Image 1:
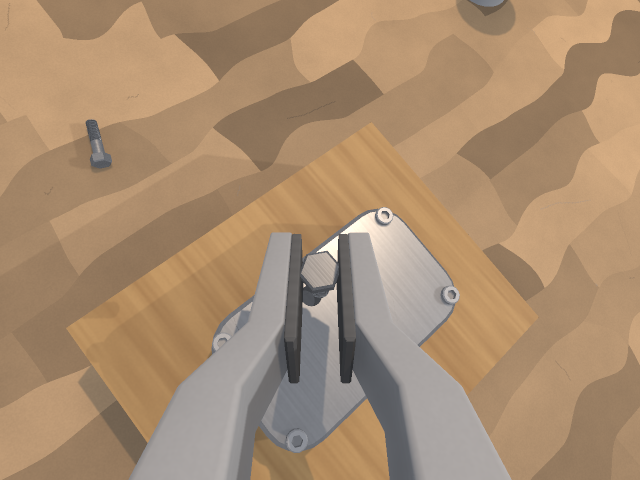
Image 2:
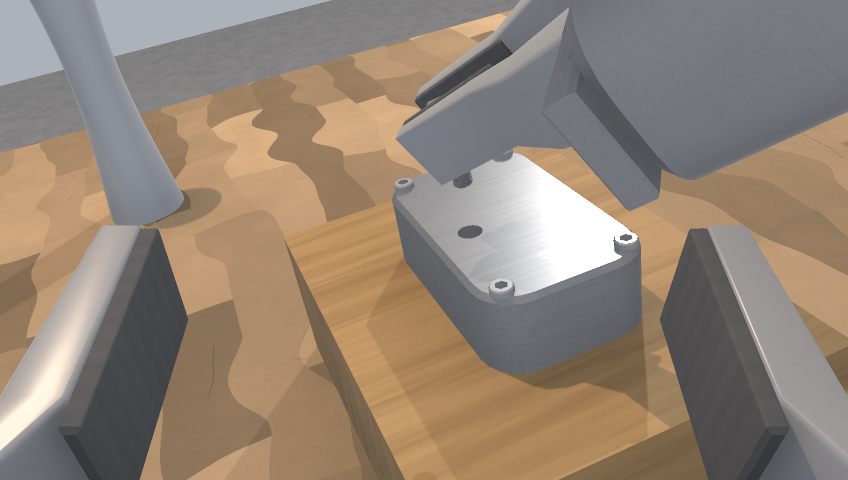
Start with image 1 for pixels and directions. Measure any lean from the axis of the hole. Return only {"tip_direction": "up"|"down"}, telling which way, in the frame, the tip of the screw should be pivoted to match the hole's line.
{"tip_direction": "up"}
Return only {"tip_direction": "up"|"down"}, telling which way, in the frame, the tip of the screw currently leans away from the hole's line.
{"tip_direction": "down"}
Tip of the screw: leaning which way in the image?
Right
